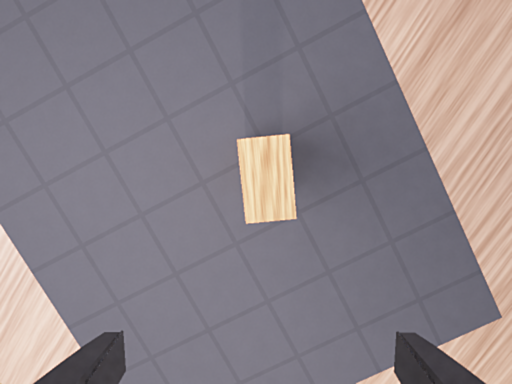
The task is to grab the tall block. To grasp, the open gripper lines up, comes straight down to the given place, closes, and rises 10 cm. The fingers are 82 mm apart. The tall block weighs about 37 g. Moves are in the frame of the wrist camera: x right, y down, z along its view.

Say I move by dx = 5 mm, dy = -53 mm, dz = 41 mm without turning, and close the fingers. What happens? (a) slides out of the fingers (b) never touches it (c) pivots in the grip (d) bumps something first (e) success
e

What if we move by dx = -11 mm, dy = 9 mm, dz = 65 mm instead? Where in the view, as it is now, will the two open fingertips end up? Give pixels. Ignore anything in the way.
[152, 308] and [319, 308]
